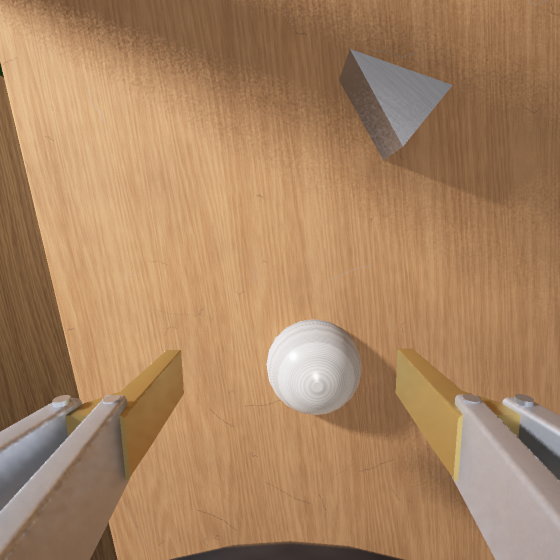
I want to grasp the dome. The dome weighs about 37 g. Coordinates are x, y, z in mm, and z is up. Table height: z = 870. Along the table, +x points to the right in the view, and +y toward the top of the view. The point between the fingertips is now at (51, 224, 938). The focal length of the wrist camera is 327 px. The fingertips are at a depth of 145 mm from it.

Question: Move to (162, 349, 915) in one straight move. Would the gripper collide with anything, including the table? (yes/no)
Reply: no
